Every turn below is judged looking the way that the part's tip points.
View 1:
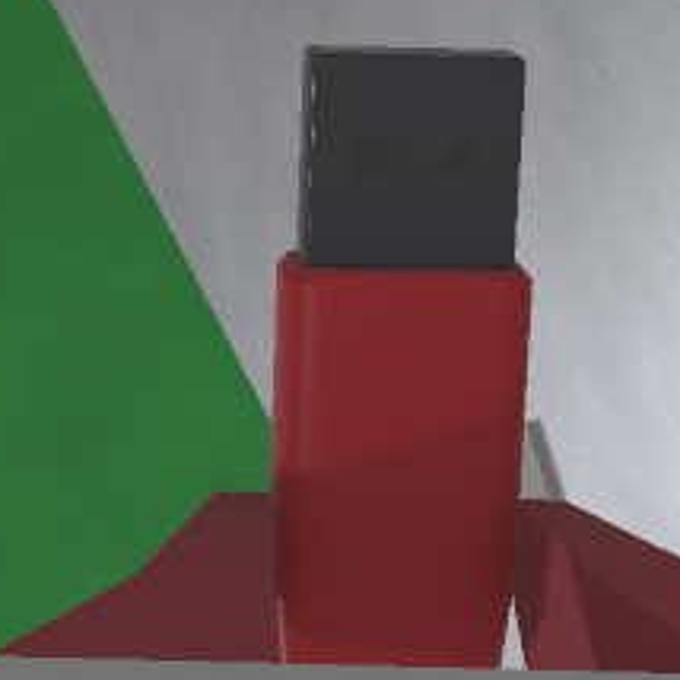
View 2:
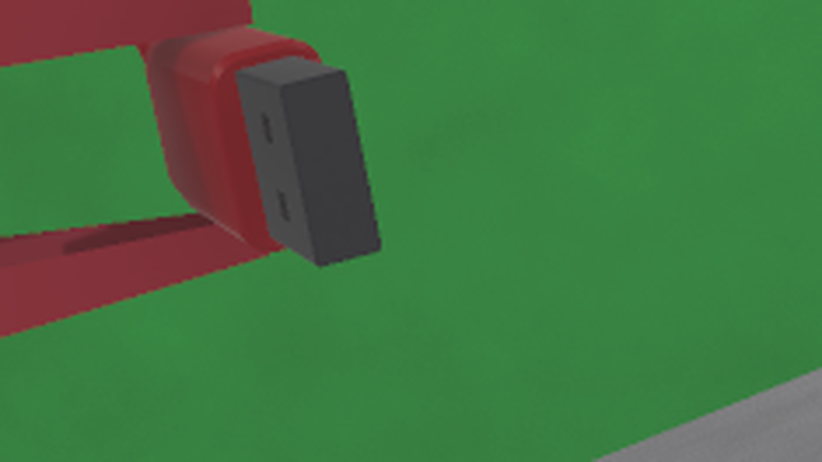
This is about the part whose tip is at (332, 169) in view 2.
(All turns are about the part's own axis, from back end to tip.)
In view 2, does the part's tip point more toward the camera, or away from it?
Toward
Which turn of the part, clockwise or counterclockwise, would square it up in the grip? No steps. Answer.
Counterclockwise
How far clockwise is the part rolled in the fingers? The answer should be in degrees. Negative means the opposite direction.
5
